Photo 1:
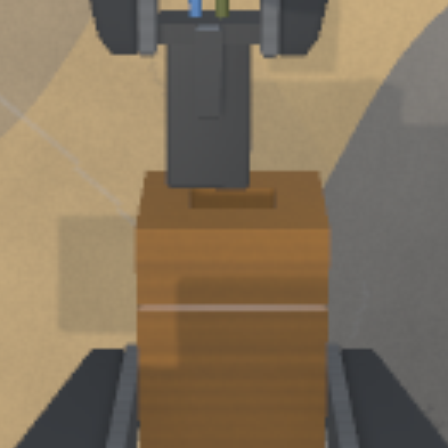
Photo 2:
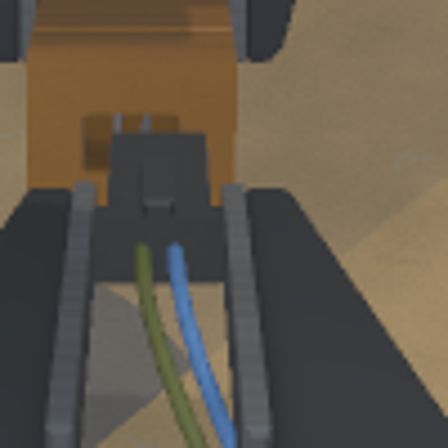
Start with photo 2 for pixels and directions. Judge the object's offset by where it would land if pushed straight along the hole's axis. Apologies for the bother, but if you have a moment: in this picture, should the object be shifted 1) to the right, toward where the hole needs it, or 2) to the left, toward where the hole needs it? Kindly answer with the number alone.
2

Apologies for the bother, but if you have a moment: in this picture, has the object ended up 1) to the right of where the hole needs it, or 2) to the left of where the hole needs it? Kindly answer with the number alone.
1

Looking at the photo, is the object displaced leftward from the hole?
No

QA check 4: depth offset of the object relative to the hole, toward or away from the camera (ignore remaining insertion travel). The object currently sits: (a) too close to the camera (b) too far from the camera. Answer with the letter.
b
